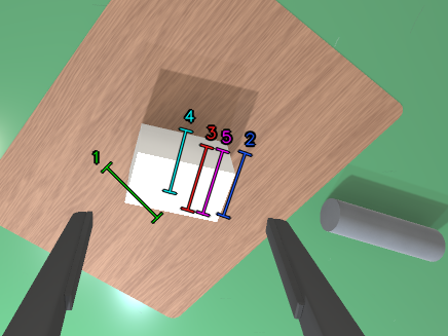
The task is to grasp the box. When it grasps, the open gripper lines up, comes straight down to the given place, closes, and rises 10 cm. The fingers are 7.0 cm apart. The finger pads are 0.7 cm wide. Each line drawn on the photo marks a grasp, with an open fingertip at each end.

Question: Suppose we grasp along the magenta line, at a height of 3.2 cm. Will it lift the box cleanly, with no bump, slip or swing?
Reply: Yes
